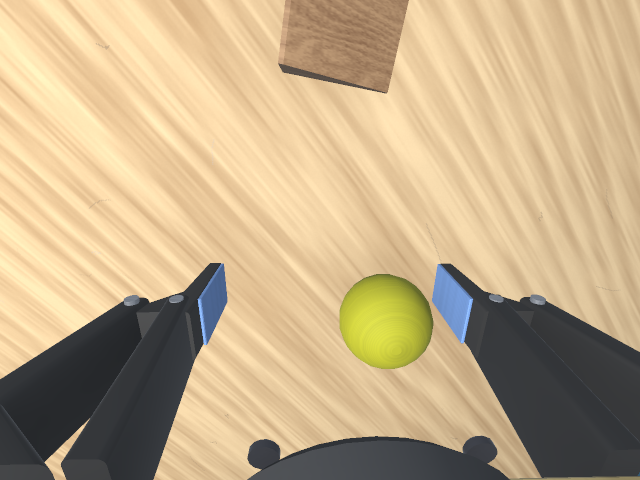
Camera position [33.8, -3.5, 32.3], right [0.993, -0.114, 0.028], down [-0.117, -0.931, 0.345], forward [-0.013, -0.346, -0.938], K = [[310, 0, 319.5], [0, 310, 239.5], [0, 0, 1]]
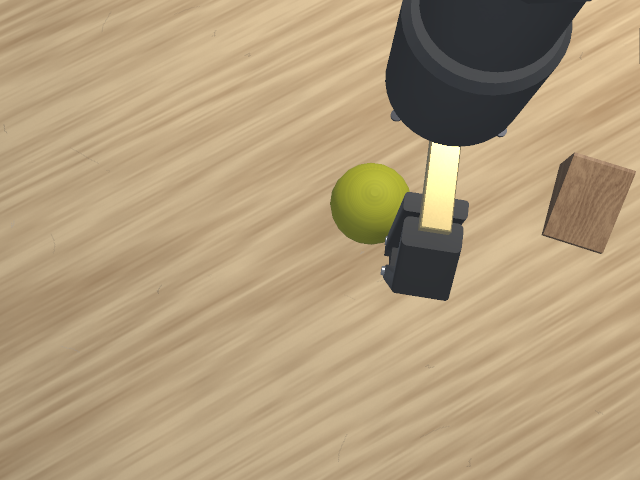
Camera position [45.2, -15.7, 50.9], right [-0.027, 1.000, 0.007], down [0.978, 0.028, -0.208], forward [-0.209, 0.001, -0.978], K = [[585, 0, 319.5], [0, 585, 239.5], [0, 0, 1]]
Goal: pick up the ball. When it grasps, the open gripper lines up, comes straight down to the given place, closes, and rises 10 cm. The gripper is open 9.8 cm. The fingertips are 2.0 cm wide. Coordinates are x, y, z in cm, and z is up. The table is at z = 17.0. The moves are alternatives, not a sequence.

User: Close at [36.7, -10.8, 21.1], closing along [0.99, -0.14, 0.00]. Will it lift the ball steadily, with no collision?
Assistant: No.

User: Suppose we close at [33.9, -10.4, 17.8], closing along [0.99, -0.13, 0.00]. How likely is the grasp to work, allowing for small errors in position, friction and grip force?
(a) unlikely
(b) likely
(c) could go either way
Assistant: a

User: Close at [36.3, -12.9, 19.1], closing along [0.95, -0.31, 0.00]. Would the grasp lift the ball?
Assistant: Yes

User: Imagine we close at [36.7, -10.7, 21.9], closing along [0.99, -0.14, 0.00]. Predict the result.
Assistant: The fingers miss it, and close on air.

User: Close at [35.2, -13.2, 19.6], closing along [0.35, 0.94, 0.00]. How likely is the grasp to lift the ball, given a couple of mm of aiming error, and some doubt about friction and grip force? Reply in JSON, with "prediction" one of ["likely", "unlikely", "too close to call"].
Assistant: {"prediction": "likely"}

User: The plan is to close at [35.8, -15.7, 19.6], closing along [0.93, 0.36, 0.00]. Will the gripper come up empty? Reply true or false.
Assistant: true

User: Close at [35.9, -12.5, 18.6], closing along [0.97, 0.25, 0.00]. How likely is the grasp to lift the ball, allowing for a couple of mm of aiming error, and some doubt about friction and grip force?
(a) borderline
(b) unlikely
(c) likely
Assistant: c

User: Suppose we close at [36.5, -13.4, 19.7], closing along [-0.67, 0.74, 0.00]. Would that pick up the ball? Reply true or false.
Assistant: true

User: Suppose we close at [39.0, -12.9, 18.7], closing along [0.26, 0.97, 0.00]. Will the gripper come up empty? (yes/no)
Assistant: yes

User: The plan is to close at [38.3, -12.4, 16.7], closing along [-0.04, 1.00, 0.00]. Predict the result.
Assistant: A finger hits the table on the way in.
